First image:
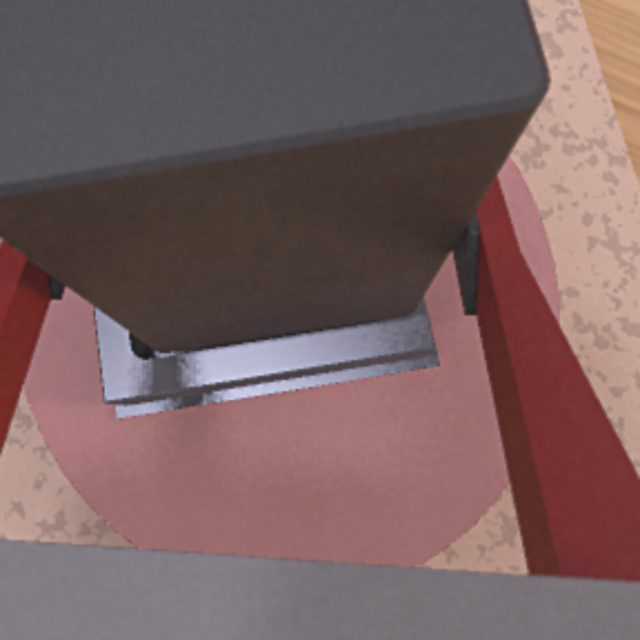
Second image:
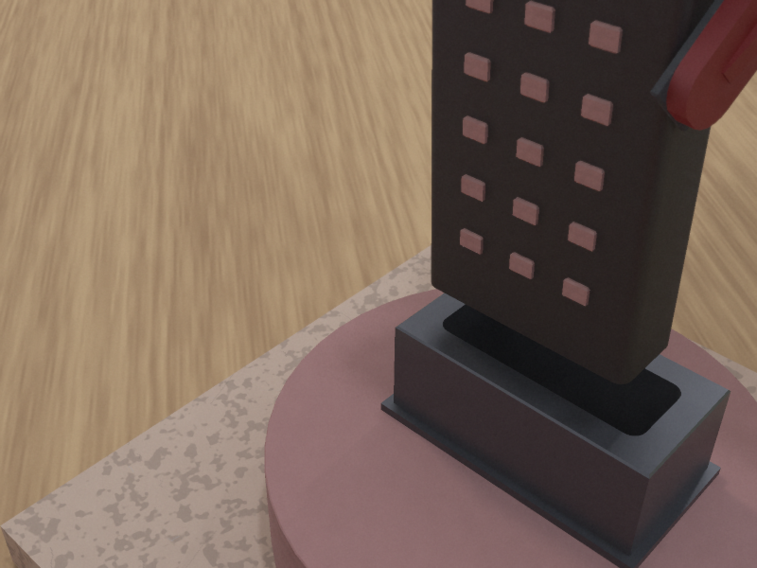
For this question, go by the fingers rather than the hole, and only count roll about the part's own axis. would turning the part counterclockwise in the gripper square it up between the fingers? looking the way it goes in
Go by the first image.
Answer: no
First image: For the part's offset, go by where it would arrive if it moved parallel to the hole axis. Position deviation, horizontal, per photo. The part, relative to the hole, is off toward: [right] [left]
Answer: Right
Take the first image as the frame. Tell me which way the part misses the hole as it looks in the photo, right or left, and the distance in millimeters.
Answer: Right, 4.8 millimeters
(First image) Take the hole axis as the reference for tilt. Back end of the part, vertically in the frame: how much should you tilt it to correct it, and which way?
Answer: 1.6°, down
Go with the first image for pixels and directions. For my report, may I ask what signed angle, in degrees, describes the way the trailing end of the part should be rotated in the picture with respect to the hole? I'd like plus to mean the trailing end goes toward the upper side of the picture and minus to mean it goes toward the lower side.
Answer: -1.6°
